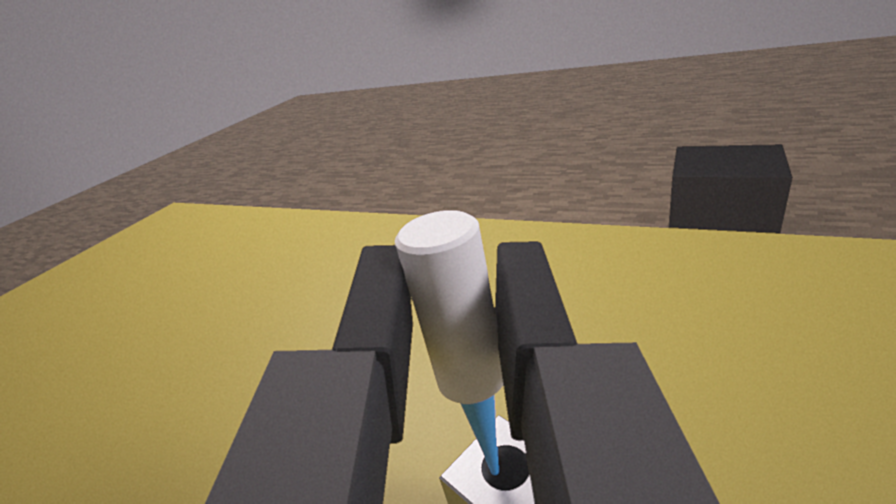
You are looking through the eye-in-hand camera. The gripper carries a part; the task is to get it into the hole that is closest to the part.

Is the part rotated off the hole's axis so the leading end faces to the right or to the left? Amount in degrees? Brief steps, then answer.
Leading end at (494, 471)
50 mm back along its center line: (462, 340)
If it were straight, that would be at (466, 346)
The difference has a component of 2.4 px to the left
At about 4.22 px/mm, that's 2.4 / 4.22 = 0.6 mm
Its back end leans asin(0.6 / 50) = 1° that way, so its leading end points to the right
Final answer: 1 deg right
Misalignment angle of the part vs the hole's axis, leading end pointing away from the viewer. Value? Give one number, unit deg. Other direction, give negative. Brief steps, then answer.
Leading end at (494, 471)
50 mm back along its center line: (462, 340)
If it were straight, that would be at (466, 346)
The difference has a component of 6.3 px away from the viewer
At about 2.91 px/mm, that's 6.3 / 2.91 = 2.2 mm
Its back end leans asin(2.2 / 50) = 3° that way, so its leading end points toward the viewer
Final answer: -3
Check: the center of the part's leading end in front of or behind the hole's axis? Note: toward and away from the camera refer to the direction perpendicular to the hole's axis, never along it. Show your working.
Leading end at (494, 471), hole at (505, 466)
Gap along the axis ≈ 2.3 mm
Pushed straight in, it lands at (495, 476)
Its miss has a component of 7.1 px toward the viewer
Scale that way ≈ 3.17 px/mm
Offset = 7.1 / 3.17 = 2.2 mm
Final answer: in front
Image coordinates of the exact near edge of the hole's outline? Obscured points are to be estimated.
(510, 490)
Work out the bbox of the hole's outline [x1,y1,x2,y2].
[480, 444, 530, 491]
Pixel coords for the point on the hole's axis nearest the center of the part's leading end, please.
(504, 462)
